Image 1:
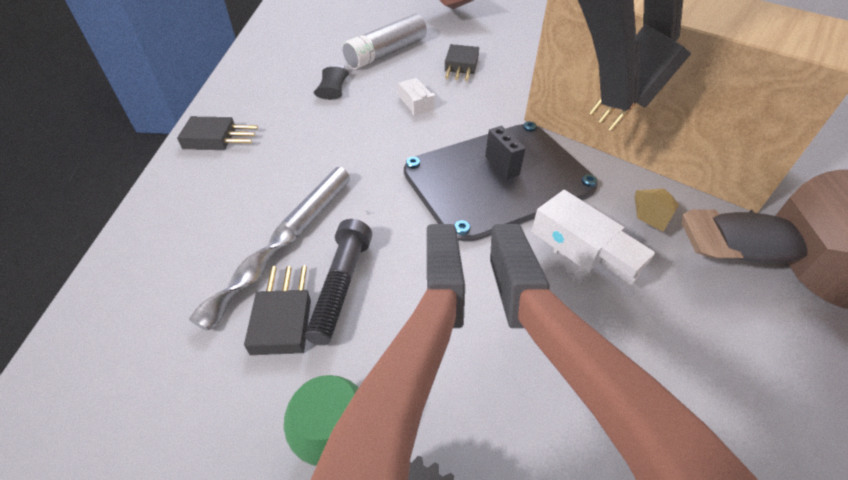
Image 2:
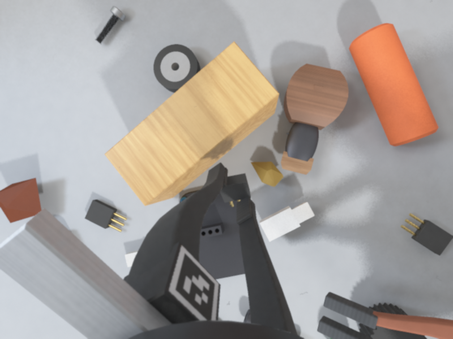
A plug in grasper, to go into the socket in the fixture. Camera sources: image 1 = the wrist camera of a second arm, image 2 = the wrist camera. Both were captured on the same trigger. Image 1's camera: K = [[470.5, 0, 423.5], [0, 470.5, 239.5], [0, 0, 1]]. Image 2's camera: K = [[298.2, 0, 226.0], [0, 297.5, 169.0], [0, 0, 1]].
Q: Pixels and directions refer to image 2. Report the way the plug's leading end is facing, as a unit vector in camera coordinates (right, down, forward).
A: [0.19, 0.54, 0.82]
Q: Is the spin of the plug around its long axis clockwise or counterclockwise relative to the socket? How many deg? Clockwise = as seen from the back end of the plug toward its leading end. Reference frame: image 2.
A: clockwise, 2°
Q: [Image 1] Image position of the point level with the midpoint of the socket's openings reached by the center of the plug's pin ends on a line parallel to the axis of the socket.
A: (585, 166)
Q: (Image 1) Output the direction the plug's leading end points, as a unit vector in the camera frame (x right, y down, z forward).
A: [-0.50, 0.72, 0.48]
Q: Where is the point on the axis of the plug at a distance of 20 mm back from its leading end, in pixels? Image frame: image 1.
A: (643, 68)
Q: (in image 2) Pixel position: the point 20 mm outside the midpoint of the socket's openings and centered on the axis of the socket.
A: (204, 238)
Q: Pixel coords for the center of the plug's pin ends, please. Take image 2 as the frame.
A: (240, 204)
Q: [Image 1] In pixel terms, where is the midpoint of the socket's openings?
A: (506, 138)
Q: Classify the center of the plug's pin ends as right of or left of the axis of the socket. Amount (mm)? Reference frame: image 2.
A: right, 22.7 mm
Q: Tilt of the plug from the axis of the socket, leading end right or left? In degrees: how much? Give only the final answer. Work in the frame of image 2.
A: right, 6°
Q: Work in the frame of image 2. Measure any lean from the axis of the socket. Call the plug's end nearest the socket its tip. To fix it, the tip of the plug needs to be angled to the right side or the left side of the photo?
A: It needs to be angled to the left side.
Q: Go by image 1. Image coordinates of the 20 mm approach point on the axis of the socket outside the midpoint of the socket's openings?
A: (514, 92)
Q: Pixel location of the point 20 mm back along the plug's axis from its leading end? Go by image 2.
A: (234, 189)
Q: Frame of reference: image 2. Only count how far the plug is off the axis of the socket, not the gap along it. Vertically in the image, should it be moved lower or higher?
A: Lower
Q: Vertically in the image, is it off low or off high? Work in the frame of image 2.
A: High
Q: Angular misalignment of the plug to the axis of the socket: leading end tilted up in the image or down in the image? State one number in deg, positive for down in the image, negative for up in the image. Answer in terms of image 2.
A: 32
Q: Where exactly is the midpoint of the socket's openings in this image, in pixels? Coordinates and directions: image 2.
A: (210, 232)
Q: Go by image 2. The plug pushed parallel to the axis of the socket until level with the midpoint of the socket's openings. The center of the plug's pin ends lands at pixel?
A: (241, 201)
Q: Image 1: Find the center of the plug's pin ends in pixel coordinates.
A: (600, 122)
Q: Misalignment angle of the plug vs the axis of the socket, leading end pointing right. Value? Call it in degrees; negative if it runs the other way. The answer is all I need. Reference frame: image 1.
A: -24
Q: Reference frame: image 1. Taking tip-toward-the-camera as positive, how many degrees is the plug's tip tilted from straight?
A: 23 degrees
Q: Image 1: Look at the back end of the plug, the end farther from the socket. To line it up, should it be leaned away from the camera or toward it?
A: Toward it
